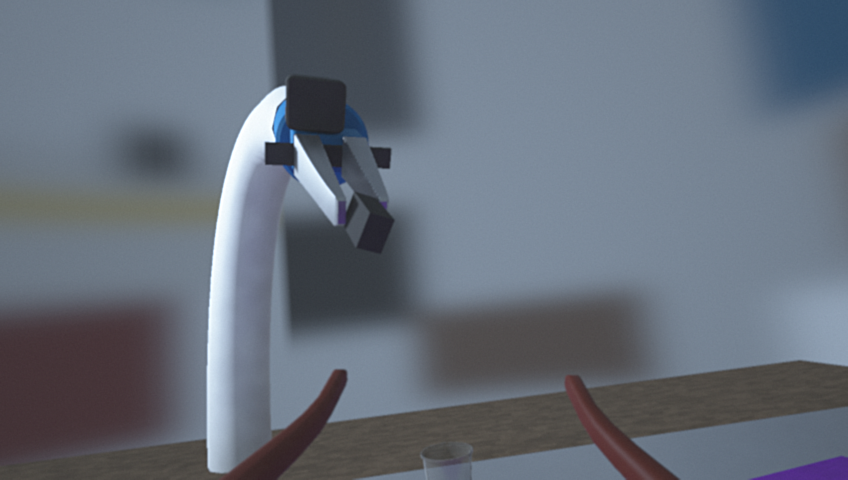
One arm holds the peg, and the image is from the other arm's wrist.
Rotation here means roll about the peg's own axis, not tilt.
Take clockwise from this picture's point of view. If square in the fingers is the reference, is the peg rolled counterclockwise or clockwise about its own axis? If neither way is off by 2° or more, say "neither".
clockwise
